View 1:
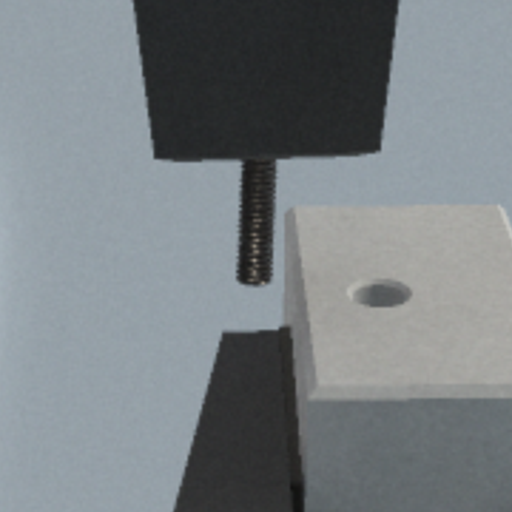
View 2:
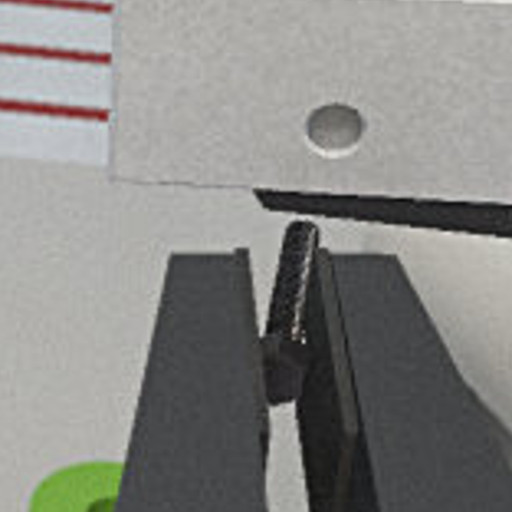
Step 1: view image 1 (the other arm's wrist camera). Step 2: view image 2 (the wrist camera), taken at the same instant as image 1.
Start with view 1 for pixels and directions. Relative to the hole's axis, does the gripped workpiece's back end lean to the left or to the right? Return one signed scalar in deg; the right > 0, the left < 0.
2
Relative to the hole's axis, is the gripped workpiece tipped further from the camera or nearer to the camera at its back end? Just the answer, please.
further
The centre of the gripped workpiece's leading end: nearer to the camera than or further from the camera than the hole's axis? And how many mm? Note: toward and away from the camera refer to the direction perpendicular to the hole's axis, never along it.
further, 1 mm
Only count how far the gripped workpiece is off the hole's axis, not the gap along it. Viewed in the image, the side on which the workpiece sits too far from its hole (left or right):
Left
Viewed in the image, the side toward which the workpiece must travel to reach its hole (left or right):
Right
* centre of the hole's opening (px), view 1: (379, 292)
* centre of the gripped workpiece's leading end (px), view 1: (254, 281)
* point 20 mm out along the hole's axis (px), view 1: (391, 51)
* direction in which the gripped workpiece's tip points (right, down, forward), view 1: [-0.03, 0.93, 0.37]
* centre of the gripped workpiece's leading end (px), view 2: (302, 233)
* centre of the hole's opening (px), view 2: (334, 130)
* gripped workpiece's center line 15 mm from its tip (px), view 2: (280, 348)
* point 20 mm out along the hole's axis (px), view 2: (342, 295)
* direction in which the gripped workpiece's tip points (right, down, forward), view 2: [0.22, -0.58, 0.78]
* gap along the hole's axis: 0 mm
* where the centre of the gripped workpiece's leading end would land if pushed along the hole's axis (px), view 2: (302, 231)
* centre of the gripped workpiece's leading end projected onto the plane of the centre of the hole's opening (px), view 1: (254, 284)
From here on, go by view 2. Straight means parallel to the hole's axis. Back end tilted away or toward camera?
toward
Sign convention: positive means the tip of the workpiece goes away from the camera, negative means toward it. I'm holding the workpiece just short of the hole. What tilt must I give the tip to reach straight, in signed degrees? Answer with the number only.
-3
